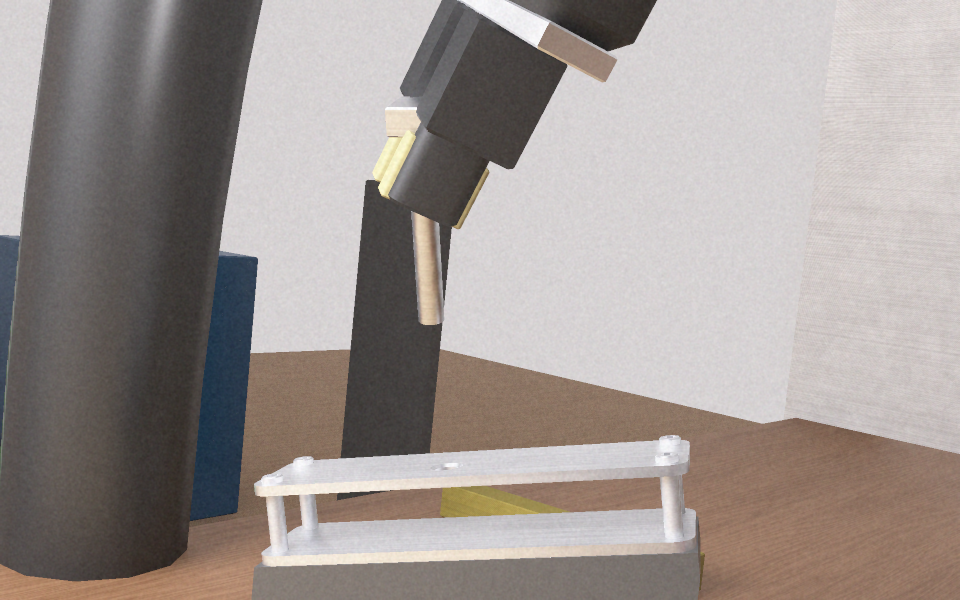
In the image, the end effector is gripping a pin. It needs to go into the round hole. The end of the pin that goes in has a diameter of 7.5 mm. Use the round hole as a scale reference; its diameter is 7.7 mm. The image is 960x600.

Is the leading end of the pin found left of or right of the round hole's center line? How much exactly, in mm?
0 mm
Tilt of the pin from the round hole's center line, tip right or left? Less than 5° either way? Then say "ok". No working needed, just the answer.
ok
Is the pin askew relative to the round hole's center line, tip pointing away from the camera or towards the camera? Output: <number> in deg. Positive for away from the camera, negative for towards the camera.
21
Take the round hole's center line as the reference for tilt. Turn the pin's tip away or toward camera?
toward
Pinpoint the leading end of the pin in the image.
(431, 319)
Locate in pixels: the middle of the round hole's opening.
(446, 466)
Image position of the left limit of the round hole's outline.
(433, 468)
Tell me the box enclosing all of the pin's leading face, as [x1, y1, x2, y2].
[418, 314, 444, 325]
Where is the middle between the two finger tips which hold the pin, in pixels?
(414, 201)
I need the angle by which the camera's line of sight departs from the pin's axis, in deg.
66°
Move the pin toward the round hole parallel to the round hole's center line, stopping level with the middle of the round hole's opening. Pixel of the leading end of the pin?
(446, 466)
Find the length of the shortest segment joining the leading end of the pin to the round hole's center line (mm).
0 mm
